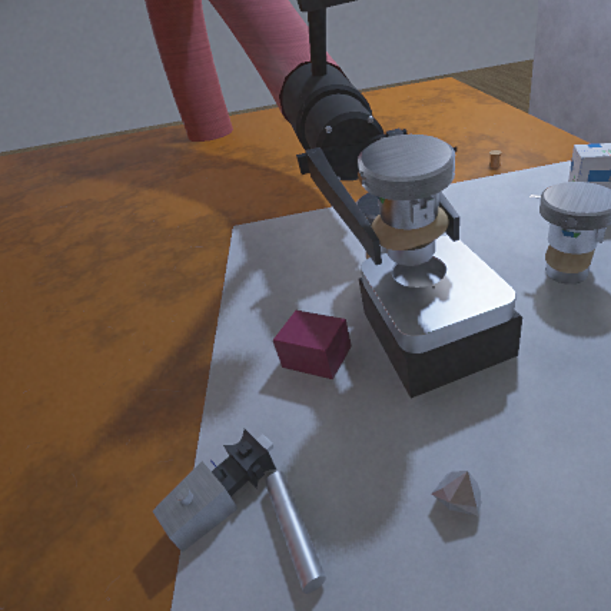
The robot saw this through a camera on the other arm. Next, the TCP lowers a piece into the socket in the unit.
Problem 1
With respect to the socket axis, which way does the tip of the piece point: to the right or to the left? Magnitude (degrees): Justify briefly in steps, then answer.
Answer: Tip at (410, 250)
50 mm back along its center line: (407, 180)
If it were straight, that would be at (404, 176)
The difference has a component of 2.1 px to the right
At about 1.8 px/mm, that's 2.1 / 1.8 = 1.2 mm
Its tail end leans asin(1.2 / 50) = 1° that way, so its tip points to the left
Final answer: Left, 1°
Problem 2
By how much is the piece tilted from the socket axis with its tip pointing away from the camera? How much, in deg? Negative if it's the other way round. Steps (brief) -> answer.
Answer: If it were straight, the piece would be seen about 56° from end-on
It's seen about 50° from end-on
Its tail end leans 56 - 50 = 6° nearer to the camera, so its tip points further from the camera
Final answer: 6
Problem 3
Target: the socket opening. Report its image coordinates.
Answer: (418, 269)
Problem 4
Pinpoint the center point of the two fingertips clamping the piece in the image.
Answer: (417, 241)
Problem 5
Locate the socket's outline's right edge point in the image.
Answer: (445, 268)
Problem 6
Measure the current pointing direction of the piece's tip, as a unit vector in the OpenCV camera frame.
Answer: [0.09, 0.74, 0.67]
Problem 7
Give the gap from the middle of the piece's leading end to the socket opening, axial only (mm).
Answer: 14.6 mm
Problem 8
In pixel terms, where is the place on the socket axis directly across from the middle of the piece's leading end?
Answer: (417, 251)
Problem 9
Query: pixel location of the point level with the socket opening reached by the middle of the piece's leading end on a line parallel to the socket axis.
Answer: (412, 269)
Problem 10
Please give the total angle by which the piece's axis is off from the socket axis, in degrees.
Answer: 6°
